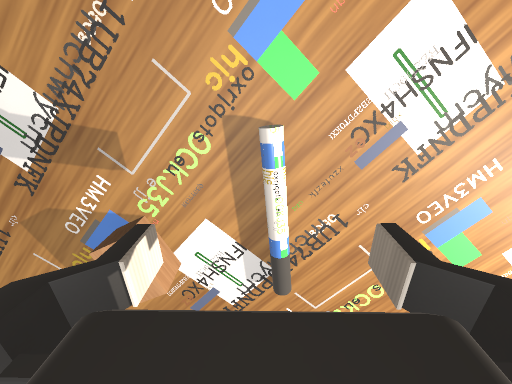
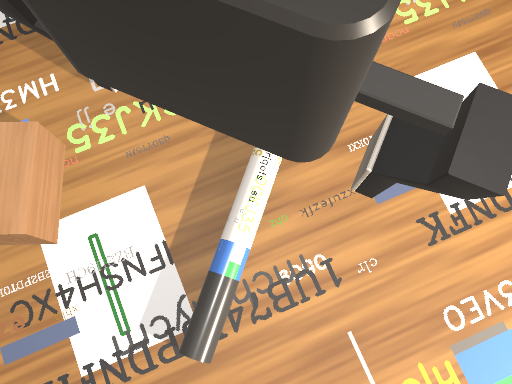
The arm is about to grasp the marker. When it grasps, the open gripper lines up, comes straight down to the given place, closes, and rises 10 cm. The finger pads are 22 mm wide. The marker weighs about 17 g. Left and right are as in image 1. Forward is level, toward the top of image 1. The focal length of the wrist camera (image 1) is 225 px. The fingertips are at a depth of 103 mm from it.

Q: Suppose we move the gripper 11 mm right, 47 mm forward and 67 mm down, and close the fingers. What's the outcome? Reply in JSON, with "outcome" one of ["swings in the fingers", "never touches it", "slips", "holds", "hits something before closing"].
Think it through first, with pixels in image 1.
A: Open fingertips: [207, 122] and [357, 119]
Their height above the table: 6 mm
Way in: clear.
The fingers overlap it by 10 mm from their tips.
Width at the pads: 15 mm
Once gripped, the pads press on it head-on.
Weight: about 17 g
Center of mass: [277, 220], 68 mm horizontally from the middle of where it's gripped
The pads can hold that.
Answer: {"outcome": "holds"}

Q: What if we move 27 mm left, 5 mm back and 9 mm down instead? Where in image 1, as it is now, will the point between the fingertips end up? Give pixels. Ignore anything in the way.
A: [210, 240]

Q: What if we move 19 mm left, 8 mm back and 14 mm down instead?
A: [228, 239]
